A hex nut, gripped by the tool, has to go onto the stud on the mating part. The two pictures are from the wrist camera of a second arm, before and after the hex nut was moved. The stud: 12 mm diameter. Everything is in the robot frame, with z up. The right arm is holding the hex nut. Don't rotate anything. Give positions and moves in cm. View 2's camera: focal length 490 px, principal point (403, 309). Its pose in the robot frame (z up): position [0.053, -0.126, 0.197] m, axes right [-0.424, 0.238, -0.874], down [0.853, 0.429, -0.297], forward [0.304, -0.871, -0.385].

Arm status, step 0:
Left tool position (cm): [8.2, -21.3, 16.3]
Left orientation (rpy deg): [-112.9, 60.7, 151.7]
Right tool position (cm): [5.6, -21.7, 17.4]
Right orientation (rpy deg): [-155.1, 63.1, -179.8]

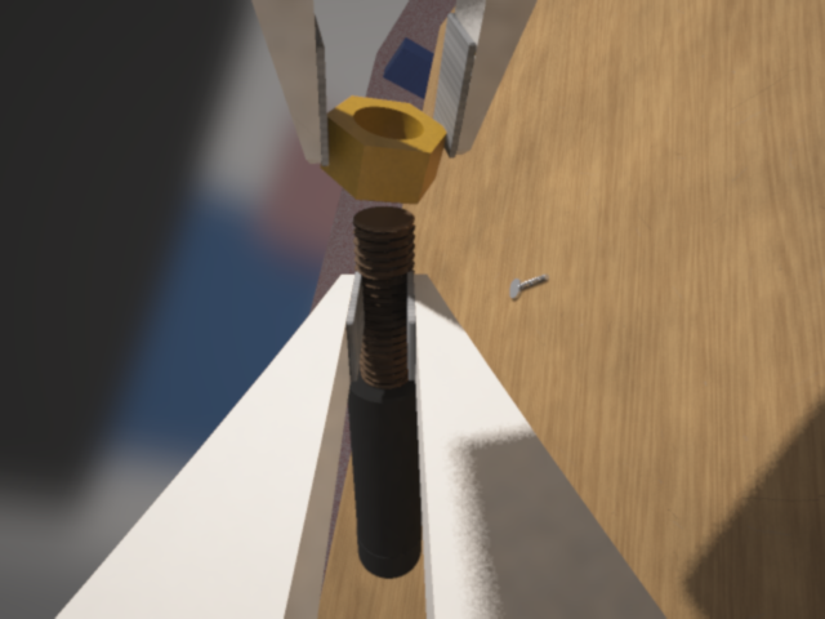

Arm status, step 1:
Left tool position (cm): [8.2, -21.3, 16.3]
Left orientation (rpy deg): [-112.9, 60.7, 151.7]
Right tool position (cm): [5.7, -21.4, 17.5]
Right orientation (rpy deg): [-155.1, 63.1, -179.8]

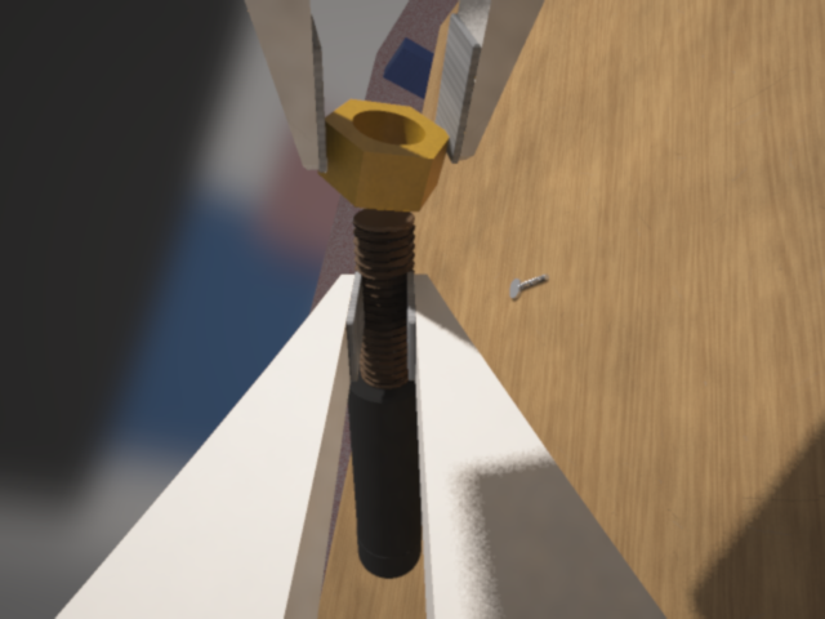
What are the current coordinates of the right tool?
[5.7, -21.4, 17.5]
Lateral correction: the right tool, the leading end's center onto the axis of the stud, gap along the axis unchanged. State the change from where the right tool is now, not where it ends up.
[0.0, 0.2, 0.0]
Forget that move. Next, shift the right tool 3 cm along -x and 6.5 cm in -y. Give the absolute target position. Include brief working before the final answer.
Now at [5.7, -21.4, 17.5]
Move by [-3.0, -6.5, 0.0]
x: 5.7 - 3.0 = 2.7
y: -21.4 - 6.5 = -27.9
z: 17.5 + 0.0 = 17.5
So: [2.7, -27.9, 17.5]
